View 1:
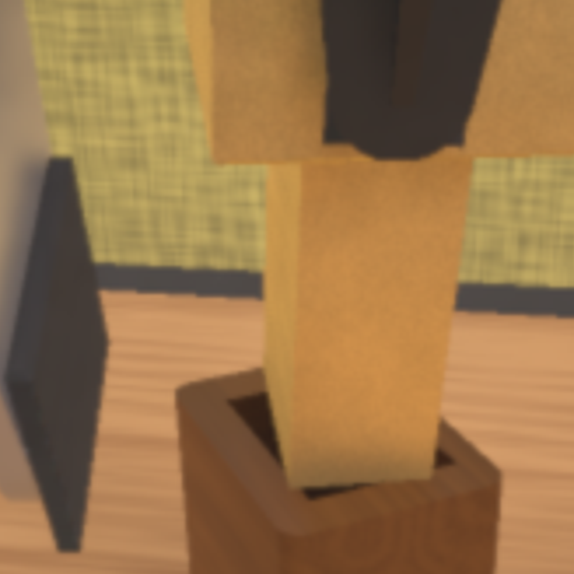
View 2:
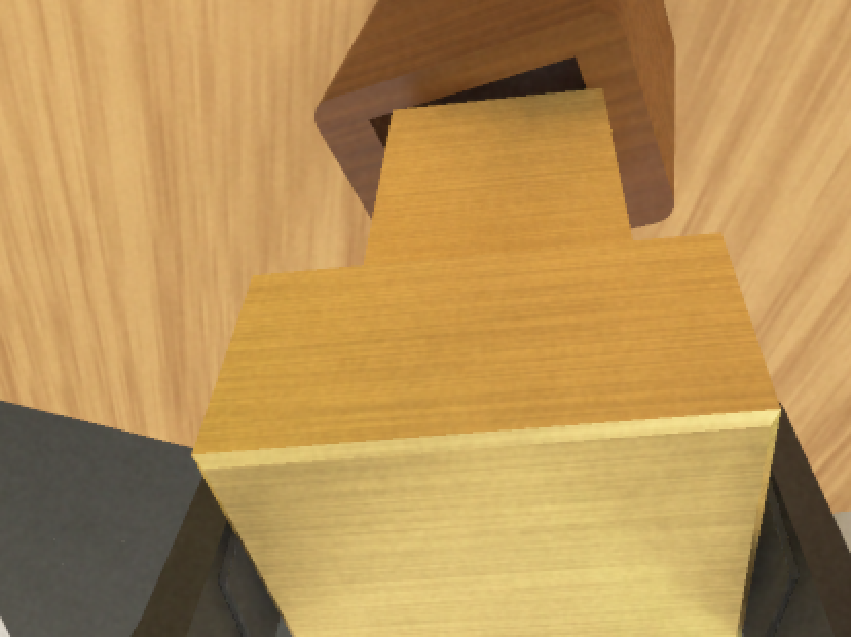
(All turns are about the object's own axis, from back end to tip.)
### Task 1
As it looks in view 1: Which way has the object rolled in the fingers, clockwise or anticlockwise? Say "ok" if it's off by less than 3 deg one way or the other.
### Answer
Anticlockwise
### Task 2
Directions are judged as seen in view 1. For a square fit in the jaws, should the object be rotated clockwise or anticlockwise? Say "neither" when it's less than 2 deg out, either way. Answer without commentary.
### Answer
Clockwise
